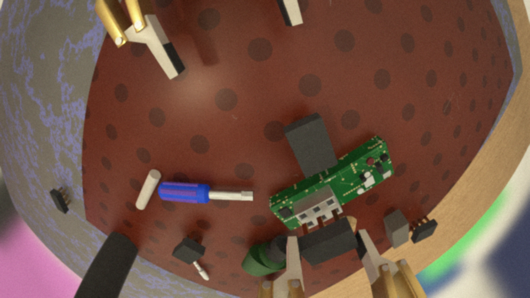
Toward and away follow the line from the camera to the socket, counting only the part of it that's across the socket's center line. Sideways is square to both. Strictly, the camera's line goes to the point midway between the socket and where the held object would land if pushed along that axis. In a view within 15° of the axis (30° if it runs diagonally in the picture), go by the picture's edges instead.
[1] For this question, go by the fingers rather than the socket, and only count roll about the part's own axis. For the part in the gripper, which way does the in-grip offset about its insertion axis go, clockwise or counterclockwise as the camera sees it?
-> counterclockwise
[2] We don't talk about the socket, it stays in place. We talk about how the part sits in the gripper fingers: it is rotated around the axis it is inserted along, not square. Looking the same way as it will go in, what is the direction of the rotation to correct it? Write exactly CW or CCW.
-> CW
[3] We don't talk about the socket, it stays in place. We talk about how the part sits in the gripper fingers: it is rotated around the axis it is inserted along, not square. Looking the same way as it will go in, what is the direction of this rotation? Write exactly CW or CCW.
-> CCW
